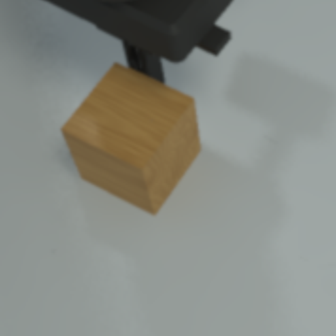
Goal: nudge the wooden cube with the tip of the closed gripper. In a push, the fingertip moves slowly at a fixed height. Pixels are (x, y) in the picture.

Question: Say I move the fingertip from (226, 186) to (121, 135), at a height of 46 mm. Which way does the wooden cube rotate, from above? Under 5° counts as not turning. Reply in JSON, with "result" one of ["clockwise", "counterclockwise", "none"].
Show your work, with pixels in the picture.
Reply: In the picture, it goes mostly left.
The center of mass is at (135, 140). Projected to the push's height, it's at (129, 120).
The push's line passes below the center of mass.
Pushing left, below the center of mass, turns it clockwise.
Answer: {"result": "clockwise"}
